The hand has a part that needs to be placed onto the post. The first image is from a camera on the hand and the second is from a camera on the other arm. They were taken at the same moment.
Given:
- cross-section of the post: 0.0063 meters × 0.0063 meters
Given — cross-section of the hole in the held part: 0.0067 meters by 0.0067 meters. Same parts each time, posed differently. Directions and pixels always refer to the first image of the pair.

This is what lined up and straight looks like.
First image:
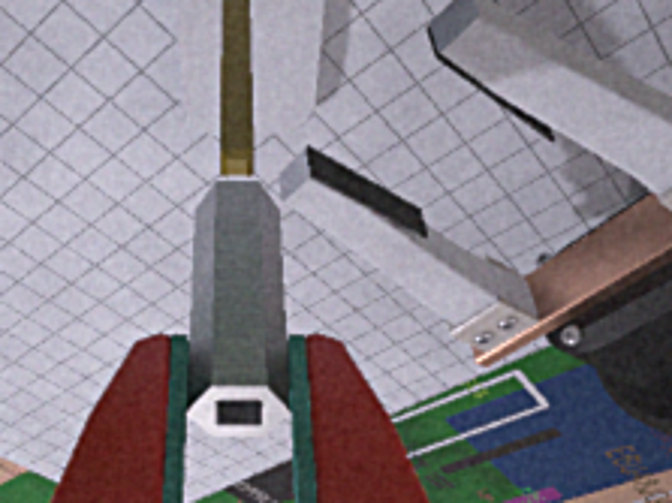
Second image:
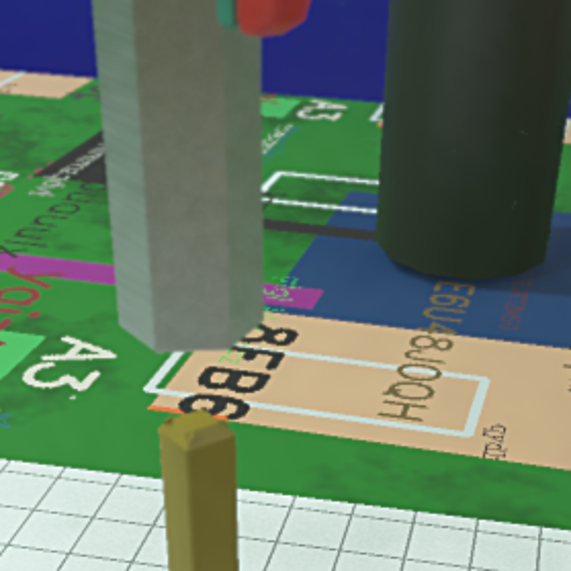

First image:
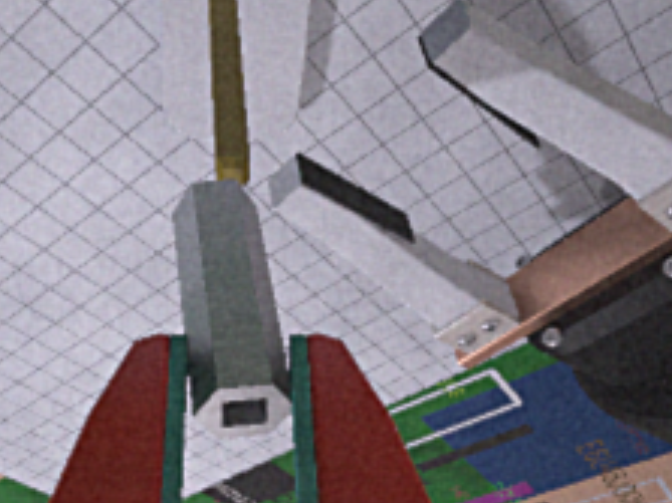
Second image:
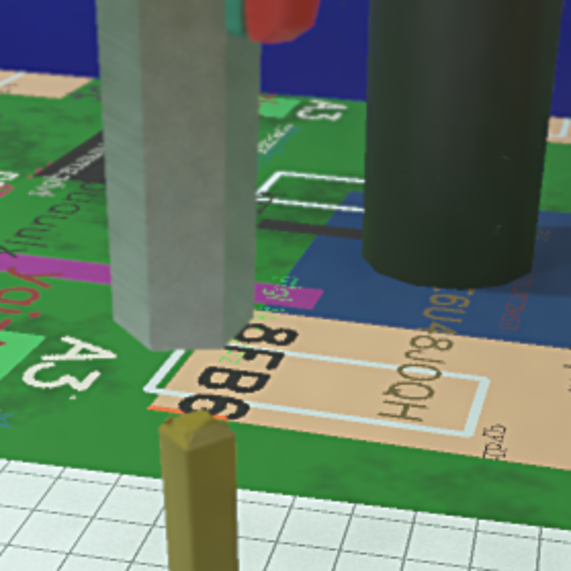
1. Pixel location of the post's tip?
(232, 176)
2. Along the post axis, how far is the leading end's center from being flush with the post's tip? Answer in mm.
10.0 mm

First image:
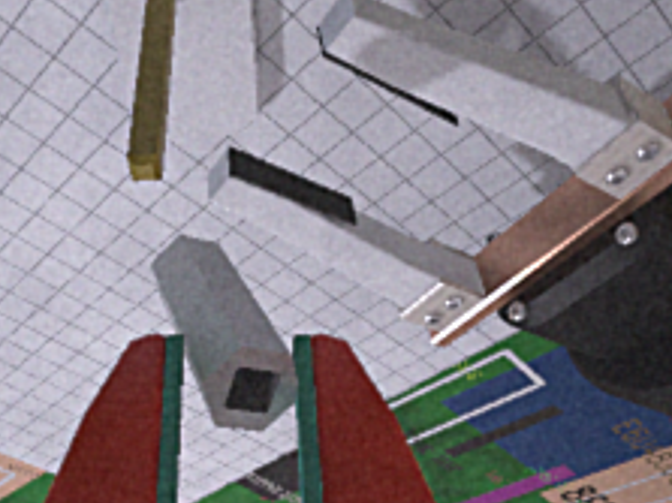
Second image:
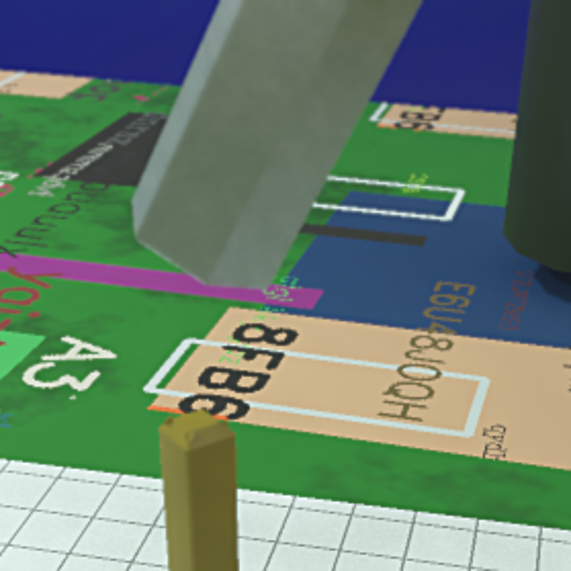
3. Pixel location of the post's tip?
(144, 172)
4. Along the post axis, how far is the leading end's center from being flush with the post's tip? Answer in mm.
23.5 mm

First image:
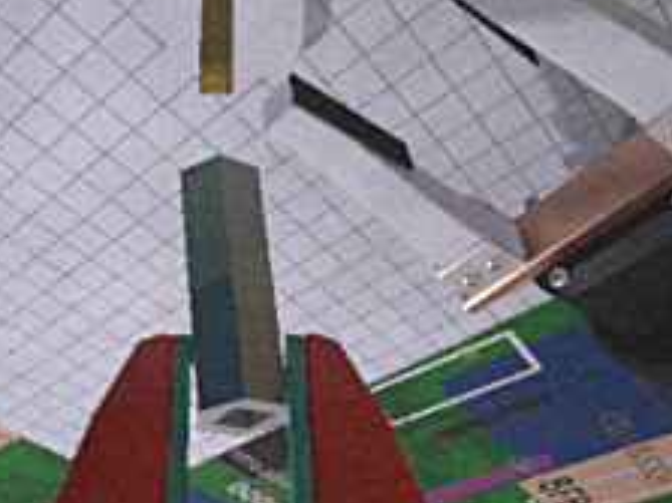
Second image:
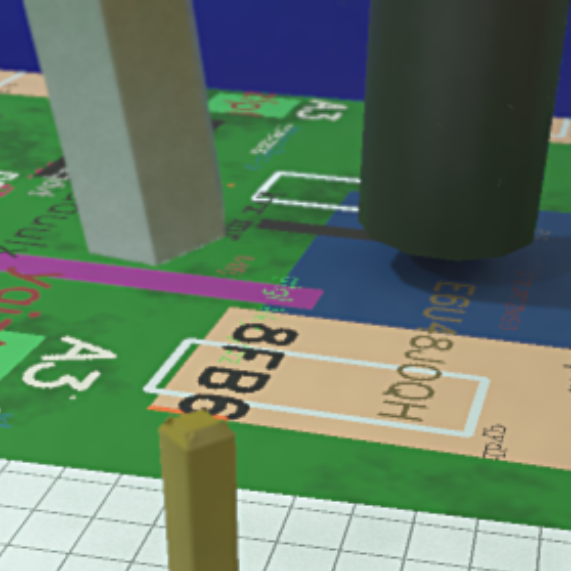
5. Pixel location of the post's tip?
(216, 83)
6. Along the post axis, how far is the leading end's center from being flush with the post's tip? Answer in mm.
22.8 mm

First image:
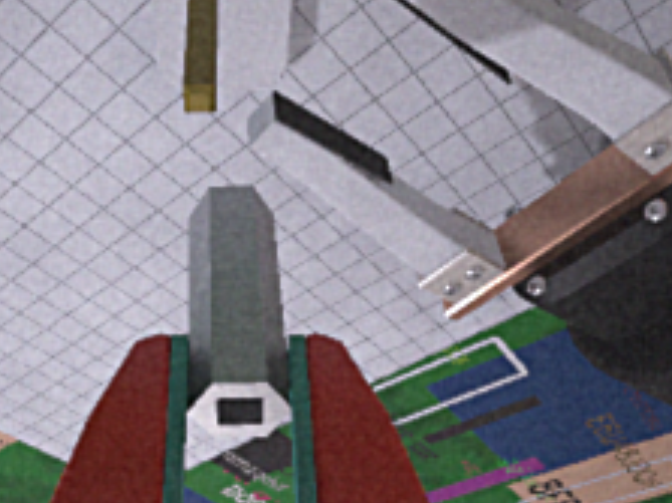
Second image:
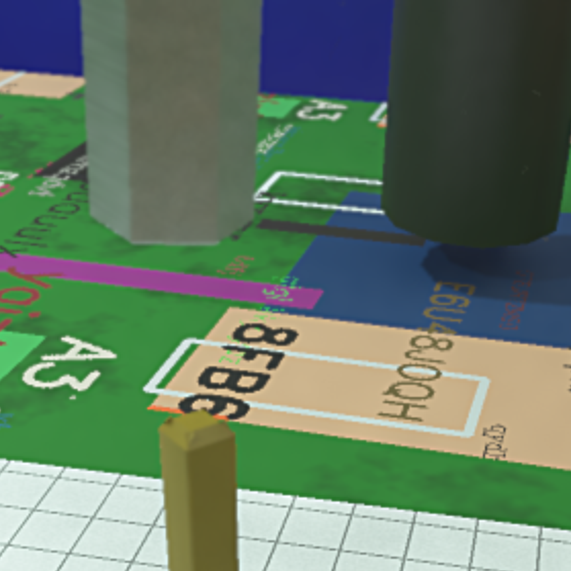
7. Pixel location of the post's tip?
(199, 102)
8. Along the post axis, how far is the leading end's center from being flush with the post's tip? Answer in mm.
25.3 mm

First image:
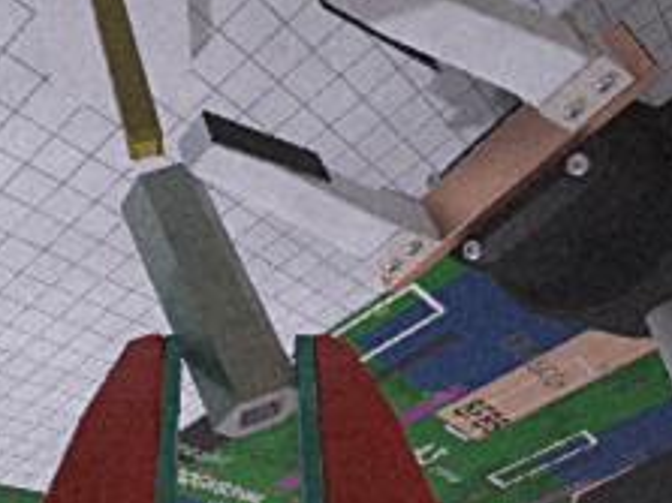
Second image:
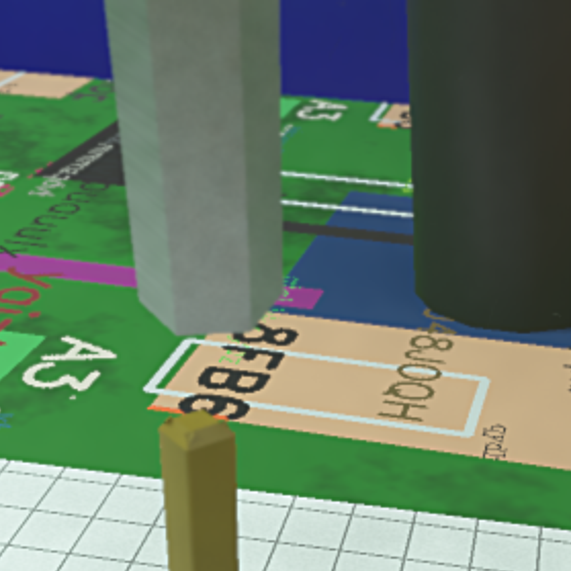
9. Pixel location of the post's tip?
(147, 149)
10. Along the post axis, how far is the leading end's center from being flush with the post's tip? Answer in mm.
13.6 mm
